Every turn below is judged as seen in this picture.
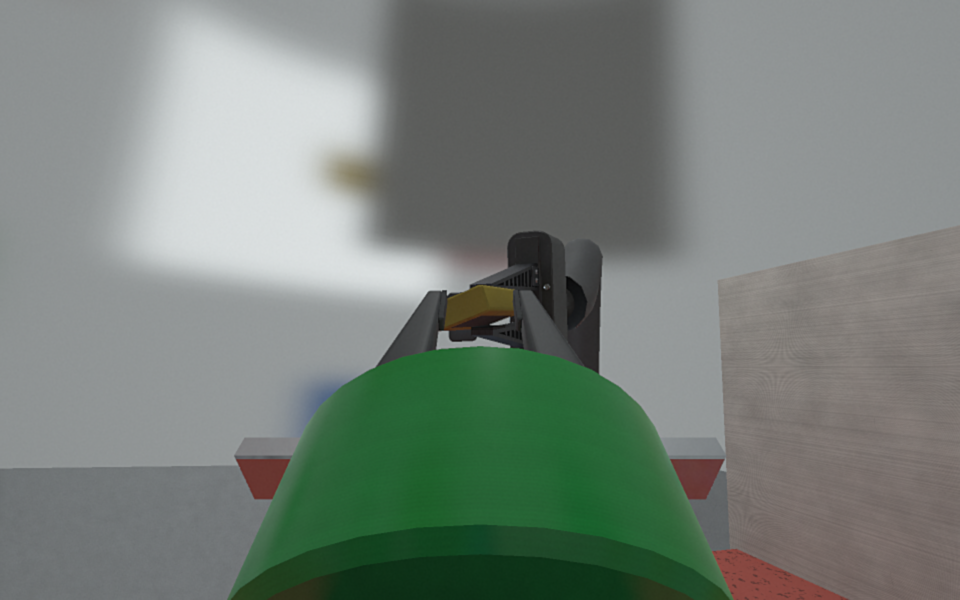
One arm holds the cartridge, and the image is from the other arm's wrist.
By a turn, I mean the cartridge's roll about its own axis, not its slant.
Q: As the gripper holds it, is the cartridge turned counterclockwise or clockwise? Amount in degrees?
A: 19 deg counterclockwise
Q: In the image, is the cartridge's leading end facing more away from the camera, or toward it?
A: Toward
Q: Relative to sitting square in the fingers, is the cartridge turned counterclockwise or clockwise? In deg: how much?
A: 19 deg counterclockwise
